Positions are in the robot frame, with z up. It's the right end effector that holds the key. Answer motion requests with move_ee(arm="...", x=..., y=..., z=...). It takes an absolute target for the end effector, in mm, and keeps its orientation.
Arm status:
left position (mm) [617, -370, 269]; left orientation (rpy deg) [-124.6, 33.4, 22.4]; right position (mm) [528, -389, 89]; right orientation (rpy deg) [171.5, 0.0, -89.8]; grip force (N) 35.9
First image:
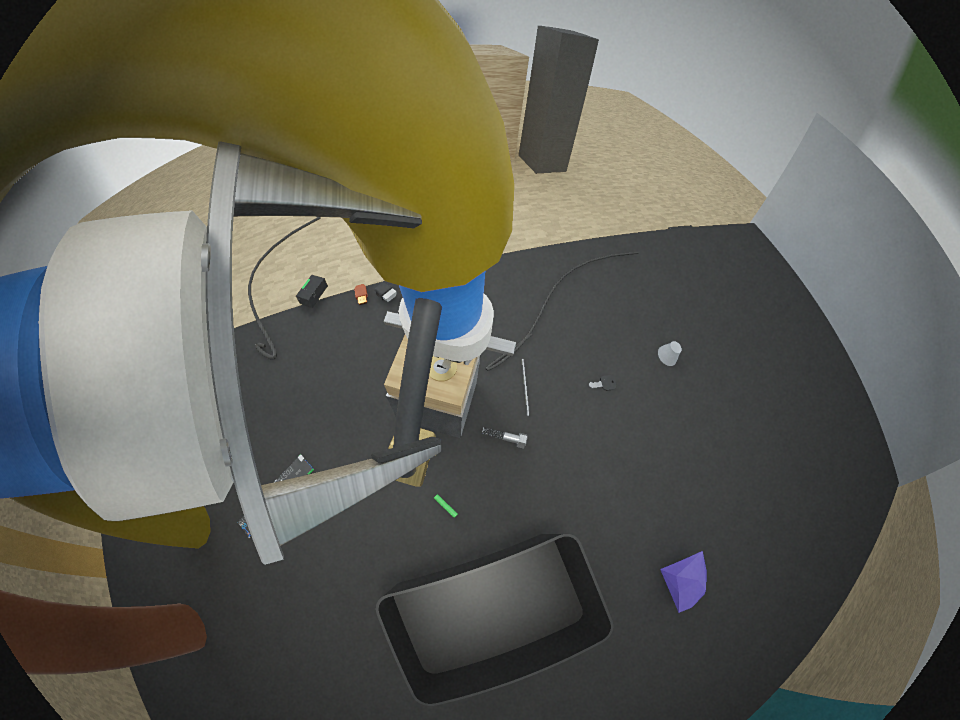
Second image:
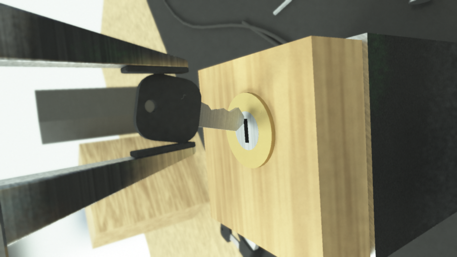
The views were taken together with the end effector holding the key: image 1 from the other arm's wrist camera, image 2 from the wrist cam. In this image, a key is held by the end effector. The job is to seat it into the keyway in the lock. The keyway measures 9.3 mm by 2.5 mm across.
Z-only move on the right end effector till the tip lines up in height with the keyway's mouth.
move_ee(arm="right", x=528, y=-389, z=87)
